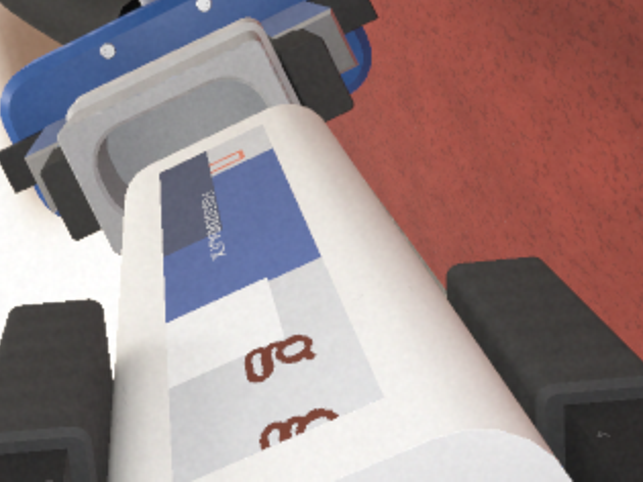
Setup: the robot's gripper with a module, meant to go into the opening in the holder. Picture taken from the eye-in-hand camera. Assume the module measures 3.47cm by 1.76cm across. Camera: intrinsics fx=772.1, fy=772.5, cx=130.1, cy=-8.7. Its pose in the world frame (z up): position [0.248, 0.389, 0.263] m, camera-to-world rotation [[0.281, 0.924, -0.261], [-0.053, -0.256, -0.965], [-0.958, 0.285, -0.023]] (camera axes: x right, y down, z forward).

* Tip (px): (232, 184)
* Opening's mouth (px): (185, 150)
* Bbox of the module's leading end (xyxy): [125, 105, 341, 260]
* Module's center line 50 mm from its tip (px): (291, 403)
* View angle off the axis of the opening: 16°
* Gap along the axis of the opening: 33.0 mm
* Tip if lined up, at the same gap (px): (176, 208)
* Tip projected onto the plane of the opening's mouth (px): (229, 131)
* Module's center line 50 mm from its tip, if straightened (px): (242, 358)
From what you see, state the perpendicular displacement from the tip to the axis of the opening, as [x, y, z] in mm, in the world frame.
[1.0, -1.9, 9.5]
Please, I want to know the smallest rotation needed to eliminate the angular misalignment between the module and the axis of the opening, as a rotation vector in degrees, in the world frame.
[3, -2, 6]
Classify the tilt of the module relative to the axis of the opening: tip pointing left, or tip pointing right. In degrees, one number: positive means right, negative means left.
-6
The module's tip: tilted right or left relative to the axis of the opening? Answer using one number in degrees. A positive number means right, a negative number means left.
-6
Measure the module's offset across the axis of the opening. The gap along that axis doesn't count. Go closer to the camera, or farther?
Farther.
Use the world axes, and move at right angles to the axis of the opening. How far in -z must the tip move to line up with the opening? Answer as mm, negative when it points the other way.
-9.5
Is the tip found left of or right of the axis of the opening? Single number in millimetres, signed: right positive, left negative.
8.6
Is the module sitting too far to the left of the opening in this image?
No
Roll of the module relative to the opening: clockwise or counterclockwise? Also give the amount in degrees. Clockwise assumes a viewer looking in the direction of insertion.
0°
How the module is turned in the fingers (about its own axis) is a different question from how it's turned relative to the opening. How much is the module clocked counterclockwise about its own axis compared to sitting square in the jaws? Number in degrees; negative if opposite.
21
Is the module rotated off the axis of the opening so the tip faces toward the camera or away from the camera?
Toward
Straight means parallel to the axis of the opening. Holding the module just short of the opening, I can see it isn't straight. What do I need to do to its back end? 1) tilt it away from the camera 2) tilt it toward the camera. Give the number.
2
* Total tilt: 7°
